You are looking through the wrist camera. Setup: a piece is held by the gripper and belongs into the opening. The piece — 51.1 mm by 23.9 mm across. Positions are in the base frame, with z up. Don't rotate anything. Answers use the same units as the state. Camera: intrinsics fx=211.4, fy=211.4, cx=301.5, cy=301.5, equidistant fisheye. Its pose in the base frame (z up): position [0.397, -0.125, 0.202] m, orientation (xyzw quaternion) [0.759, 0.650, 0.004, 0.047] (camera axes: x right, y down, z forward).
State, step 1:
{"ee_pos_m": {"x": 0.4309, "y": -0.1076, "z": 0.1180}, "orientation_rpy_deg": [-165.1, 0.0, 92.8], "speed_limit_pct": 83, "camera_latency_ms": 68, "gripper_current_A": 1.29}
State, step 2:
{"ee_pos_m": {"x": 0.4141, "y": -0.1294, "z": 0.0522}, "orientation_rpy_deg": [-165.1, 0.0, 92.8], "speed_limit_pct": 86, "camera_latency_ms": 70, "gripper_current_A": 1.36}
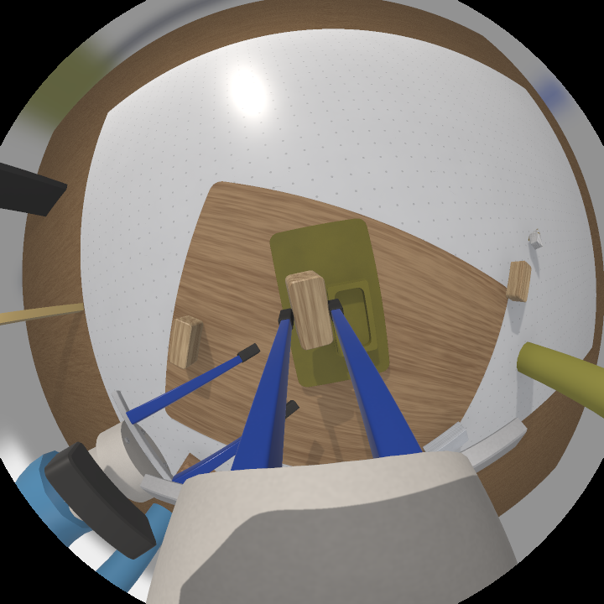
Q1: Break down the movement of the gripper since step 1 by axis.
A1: {"x": -0.0168, "y": -0.0218, "z": -0.0658}
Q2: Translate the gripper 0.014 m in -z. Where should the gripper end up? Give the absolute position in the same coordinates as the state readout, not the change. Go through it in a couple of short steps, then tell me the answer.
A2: Now at {"x": 0.4141, "y": -0.1294, "z": 0.0522}
Move by {"x": 0.0000, "y": 0.0000, "z": -0.0140}
x: 0.4141 + 0.0000 = 0.4141
y: -0.1294 + 0.0000 = -0.1294
z: 0.0522 - 0.0140 = 0.0382
Answer: {"x": 0.4141, "y": -0.1294, "z": 0.0382}
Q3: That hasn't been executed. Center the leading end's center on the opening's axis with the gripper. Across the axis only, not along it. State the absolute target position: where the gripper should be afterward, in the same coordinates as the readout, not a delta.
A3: {"x": 0.4355, "y": -0.0905, "z": 0.0522}
